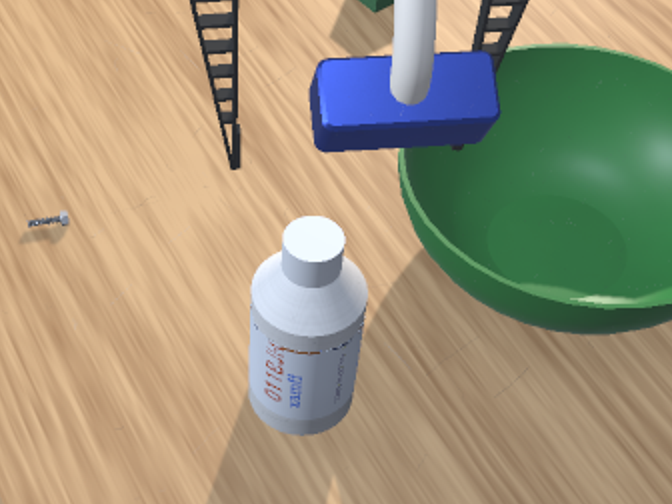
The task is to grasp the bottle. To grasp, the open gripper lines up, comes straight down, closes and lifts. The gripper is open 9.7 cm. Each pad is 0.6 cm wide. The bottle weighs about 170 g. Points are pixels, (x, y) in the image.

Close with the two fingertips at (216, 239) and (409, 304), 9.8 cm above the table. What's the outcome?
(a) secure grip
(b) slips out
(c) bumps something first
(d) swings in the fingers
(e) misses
a
